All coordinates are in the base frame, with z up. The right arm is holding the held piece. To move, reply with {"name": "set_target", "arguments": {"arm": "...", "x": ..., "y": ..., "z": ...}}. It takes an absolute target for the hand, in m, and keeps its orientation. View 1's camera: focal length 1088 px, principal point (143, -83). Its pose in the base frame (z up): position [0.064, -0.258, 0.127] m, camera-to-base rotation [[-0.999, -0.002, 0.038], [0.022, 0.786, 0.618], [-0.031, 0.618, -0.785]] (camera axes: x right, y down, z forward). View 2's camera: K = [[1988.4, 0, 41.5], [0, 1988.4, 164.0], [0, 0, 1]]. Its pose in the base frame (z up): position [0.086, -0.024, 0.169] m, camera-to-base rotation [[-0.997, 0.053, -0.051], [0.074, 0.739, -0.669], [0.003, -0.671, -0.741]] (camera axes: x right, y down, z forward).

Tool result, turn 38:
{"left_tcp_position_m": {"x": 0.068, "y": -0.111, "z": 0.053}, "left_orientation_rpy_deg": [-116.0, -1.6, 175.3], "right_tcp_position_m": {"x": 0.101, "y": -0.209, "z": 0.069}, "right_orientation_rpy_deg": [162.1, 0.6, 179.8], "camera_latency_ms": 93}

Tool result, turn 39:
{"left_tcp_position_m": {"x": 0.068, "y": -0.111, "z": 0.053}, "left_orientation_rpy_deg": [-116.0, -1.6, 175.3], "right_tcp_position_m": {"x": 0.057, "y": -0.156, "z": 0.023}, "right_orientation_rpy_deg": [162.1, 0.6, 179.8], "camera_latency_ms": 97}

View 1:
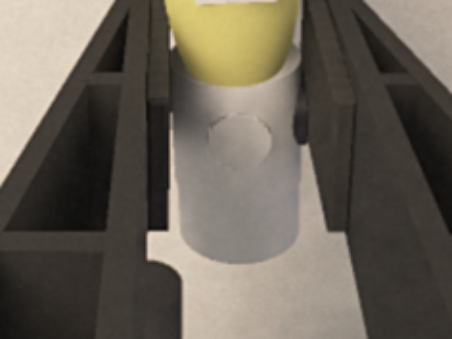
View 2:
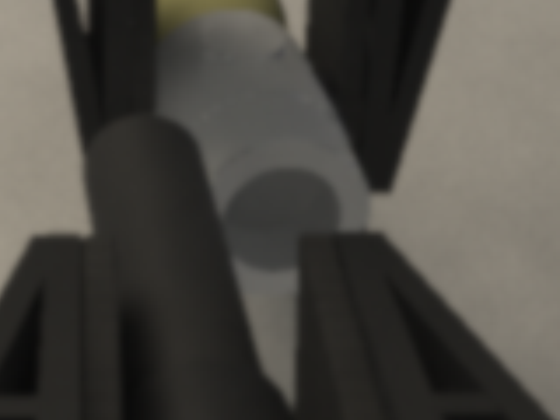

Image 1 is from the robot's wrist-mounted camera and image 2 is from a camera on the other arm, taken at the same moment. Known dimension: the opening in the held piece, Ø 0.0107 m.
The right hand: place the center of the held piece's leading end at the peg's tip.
{"name": "set_target", "arguments": {"arm": "right", "x": 0.070, "y": -0.155, "z": 0.031}}
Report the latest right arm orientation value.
[162.1, 0.6, 179.8]
